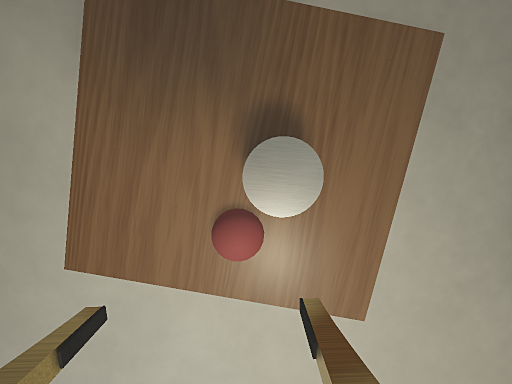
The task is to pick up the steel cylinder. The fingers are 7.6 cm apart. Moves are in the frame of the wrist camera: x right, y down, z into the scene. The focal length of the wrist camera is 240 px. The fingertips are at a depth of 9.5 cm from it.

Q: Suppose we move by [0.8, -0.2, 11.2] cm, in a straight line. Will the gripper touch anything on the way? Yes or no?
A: No

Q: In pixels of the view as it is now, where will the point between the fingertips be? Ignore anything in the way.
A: [241, 243]

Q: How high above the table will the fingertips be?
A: 3.0 cm
